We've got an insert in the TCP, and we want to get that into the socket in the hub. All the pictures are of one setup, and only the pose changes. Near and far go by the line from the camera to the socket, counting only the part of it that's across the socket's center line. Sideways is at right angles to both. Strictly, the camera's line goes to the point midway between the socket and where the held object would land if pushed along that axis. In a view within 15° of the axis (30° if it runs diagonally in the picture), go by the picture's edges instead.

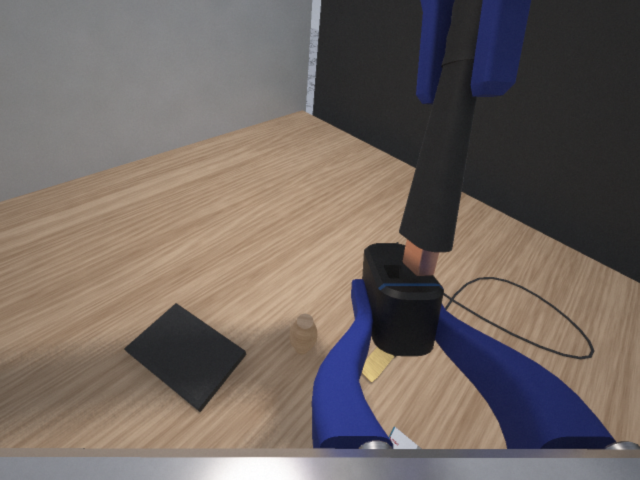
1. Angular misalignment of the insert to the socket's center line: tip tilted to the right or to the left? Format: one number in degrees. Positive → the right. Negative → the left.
-3

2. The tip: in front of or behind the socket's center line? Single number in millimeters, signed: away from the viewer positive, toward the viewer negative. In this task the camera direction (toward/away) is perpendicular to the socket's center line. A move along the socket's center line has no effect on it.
-2.5

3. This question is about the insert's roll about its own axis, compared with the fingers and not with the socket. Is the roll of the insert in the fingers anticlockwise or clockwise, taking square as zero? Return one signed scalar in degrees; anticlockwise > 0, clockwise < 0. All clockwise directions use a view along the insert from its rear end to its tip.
-13

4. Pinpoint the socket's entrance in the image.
(395, 271)

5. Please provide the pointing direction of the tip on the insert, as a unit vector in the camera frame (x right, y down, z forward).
[-0.06, 0.92, 0.38]

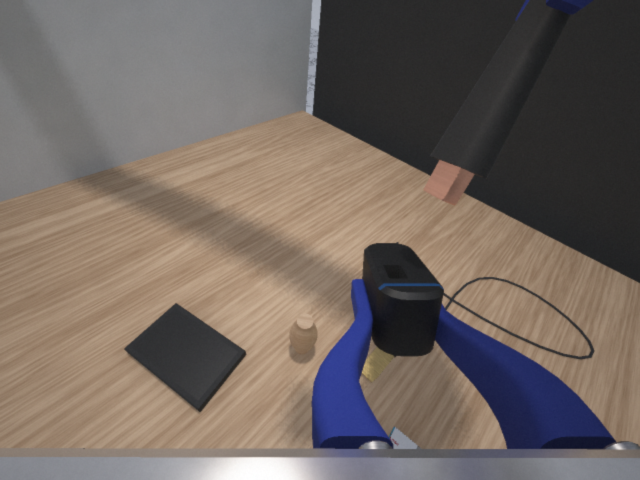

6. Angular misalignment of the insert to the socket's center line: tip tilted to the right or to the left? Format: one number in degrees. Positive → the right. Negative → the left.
-21

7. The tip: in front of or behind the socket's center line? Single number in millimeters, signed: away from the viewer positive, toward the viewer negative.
+3.4

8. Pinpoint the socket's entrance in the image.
(395, 271)

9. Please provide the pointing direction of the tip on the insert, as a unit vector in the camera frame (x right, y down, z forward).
[-0.37, 0.85, 0.37]

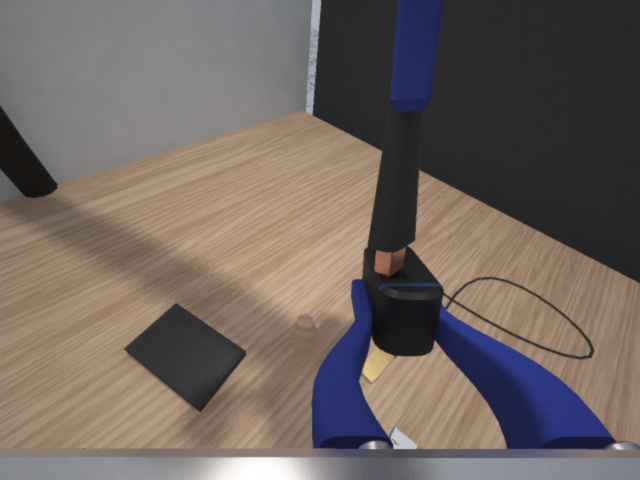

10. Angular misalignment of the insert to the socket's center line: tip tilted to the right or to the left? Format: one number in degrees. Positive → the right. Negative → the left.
0

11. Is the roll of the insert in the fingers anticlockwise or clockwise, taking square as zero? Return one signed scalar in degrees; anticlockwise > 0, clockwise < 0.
-26

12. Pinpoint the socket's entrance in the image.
(395, 271)

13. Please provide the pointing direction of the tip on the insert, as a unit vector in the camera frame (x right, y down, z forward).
[0.00, 0.93, 0.37]

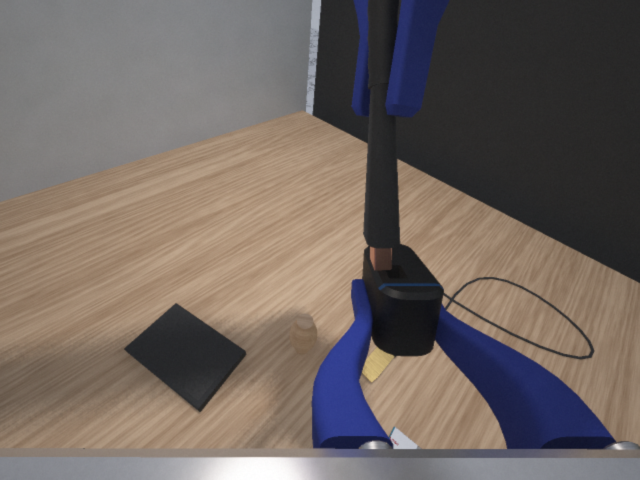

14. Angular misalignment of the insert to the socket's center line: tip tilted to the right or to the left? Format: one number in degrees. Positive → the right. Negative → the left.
+4

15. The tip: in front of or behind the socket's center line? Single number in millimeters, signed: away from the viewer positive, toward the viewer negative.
+3.1

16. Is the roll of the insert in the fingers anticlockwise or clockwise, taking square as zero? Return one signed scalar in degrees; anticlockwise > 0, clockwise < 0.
-27

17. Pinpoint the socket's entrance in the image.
(395, 271)

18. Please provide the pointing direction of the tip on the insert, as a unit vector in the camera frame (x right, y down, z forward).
[0.07, 0.93, 0.36]

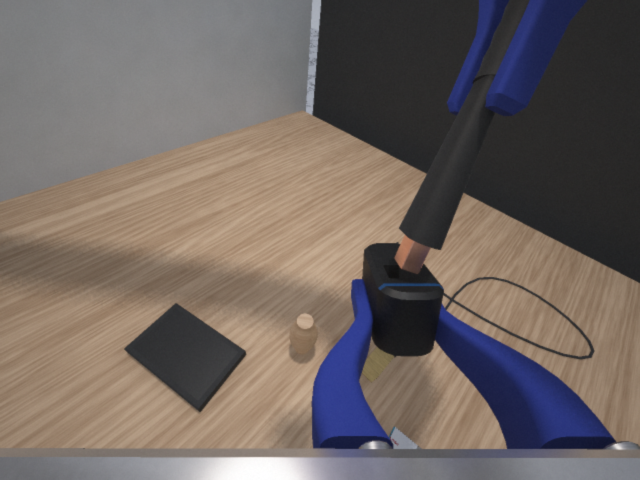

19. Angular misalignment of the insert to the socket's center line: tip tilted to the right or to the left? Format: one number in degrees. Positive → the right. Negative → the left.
-16

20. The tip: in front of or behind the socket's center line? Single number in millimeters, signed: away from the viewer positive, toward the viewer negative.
-2.1

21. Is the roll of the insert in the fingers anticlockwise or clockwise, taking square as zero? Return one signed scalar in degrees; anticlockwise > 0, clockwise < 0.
-12

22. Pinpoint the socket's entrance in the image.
(395, 271)

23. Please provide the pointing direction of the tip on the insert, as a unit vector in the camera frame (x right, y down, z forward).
[-0.32, 0.91, 0.28]

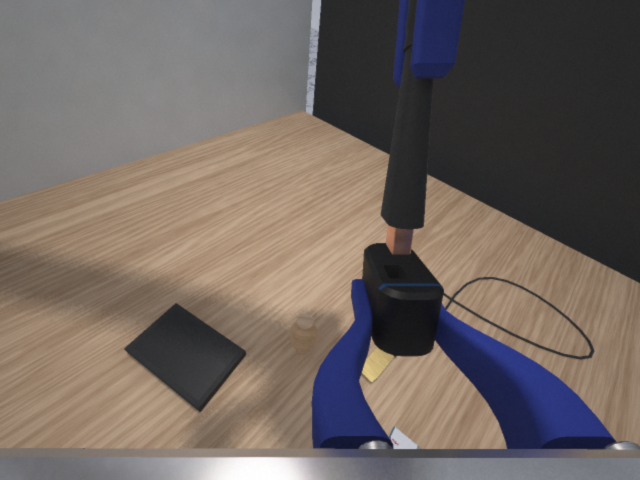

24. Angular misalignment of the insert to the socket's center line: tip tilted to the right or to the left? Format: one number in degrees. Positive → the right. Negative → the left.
0

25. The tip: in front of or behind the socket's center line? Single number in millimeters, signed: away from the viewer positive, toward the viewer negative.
0.0

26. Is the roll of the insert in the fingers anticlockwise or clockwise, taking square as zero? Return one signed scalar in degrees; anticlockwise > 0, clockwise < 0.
0

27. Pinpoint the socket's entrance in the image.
(395, 271)

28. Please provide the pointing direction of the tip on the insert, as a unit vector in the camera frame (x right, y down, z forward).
[0.00, 0.93, 0.36]

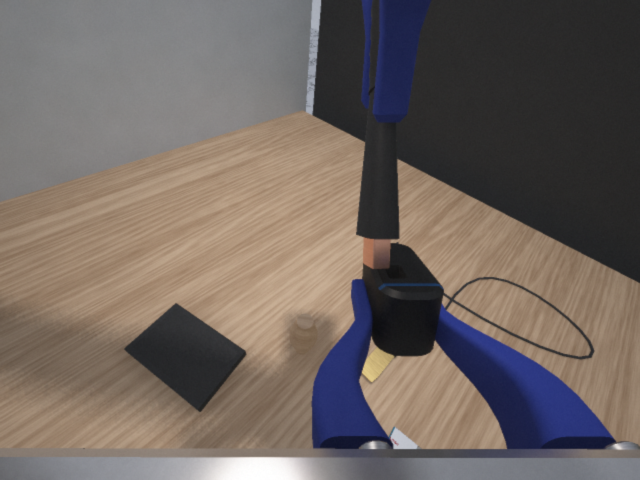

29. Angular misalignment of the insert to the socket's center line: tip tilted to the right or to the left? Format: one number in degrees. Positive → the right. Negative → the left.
+3

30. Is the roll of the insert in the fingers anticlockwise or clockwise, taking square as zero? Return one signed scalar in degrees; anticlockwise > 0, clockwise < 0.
+10

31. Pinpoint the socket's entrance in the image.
(395, 271)

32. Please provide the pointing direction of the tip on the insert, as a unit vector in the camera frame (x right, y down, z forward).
[-0.01, 0.99, 0.13]

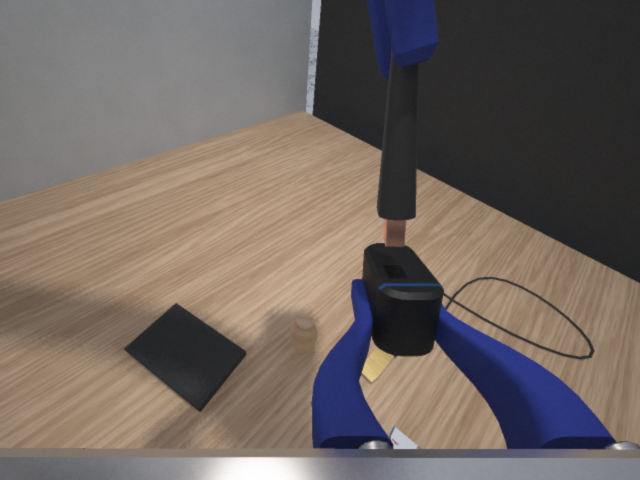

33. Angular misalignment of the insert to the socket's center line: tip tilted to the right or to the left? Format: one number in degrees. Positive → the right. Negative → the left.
+2

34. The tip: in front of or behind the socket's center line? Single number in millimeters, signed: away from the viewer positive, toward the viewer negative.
-0.8

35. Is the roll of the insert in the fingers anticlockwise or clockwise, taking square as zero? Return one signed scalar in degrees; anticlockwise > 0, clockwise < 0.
-8

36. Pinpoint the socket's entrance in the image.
(395, 271)

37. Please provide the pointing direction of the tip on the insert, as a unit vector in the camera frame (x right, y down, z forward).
[0.04, 0.93, 0.37]
